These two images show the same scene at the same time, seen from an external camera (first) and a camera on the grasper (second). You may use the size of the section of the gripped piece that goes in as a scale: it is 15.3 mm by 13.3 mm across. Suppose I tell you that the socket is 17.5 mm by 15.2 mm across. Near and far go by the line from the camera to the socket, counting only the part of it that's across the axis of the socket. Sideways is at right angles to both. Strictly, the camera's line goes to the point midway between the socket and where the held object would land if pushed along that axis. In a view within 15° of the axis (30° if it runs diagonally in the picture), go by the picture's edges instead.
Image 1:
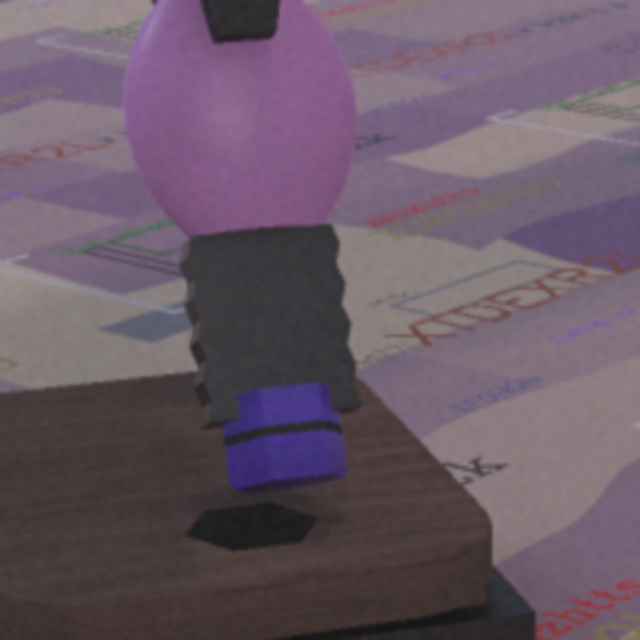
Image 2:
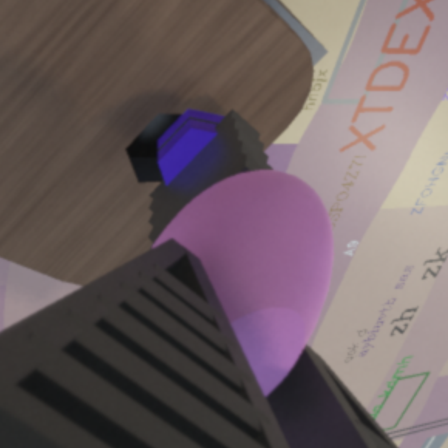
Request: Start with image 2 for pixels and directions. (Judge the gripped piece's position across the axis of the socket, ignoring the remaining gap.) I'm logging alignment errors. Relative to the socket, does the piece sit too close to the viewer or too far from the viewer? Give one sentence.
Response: It sits too close to the viewer.
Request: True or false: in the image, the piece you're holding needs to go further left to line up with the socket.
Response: True
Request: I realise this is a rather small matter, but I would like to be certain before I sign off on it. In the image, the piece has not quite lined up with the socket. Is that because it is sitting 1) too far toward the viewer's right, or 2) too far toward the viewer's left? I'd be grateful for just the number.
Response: 1
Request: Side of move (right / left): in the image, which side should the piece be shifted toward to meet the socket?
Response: Left
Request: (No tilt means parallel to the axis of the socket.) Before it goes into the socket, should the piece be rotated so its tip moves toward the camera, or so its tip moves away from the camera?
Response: It should be rotated so its tip moves toward the camera.
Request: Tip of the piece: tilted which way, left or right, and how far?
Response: 8° to the right
